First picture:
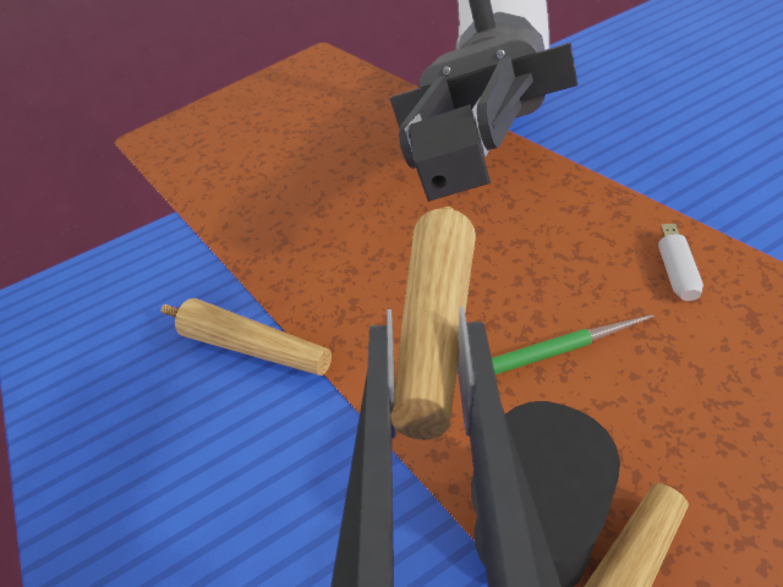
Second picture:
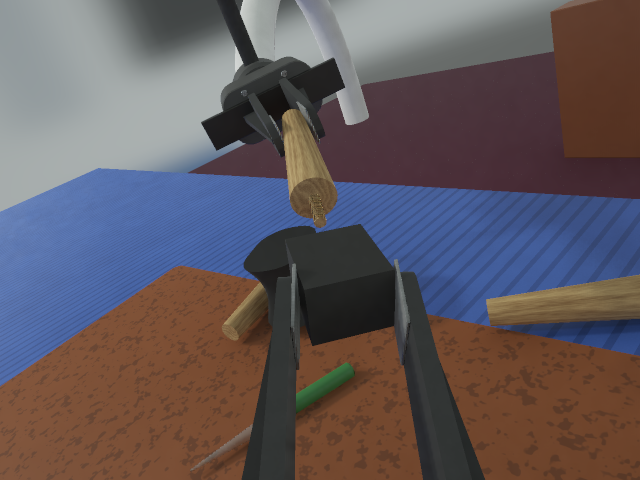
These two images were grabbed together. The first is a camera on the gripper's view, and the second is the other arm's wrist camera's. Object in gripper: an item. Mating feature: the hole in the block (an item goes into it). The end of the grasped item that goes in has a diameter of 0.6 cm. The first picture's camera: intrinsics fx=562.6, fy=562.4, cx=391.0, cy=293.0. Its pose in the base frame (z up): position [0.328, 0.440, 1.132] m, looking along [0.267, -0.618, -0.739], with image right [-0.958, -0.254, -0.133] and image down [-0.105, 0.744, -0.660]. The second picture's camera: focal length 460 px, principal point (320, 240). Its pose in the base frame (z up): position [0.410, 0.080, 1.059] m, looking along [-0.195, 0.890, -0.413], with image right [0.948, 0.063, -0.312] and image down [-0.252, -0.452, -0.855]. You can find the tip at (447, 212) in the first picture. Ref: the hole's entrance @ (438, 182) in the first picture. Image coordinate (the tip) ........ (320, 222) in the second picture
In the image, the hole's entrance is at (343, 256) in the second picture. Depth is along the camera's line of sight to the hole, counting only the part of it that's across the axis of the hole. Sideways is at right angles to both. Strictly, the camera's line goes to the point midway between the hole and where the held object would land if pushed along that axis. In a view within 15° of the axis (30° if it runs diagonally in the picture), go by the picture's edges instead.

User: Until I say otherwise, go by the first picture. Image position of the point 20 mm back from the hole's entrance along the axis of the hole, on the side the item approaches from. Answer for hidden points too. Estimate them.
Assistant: (442, 206)
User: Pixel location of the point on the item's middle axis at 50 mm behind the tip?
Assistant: (438, 278)
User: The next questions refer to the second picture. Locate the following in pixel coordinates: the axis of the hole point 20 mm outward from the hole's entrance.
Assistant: (330, 234)
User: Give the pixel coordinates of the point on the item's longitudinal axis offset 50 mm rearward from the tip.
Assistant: (305, 168)
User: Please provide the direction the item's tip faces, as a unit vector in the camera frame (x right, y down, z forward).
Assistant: [0.15, 0.61, -0.78]
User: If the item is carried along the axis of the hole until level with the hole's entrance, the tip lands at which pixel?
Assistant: (337, 253)
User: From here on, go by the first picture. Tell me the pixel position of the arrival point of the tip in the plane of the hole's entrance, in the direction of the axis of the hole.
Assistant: (441, 176)
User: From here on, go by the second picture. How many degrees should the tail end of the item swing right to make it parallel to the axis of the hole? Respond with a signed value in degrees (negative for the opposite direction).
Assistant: -9
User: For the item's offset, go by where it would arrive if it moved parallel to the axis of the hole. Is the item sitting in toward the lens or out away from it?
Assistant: in
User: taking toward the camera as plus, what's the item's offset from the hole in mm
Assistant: +2.8 mm
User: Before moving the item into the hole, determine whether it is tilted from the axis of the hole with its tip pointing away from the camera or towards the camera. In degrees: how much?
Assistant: away, 7 degrees
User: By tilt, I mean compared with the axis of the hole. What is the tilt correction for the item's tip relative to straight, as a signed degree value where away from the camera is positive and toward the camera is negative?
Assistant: -7°
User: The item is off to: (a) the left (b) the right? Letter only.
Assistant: a
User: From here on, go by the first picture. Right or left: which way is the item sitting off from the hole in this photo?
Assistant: right
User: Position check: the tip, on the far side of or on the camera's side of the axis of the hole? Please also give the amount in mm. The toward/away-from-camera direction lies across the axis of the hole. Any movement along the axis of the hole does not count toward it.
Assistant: camera's side, 2.5 mm
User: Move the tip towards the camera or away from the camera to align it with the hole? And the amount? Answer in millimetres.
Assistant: away, 2.5 mm
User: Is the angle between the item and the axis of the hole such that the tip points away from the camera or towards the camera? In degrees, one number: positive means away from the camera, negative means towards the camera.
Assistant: 9
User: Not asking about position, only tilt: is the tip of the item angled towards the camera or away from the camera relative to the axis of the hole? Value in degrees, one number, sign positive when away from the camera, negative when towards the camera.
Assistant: 9
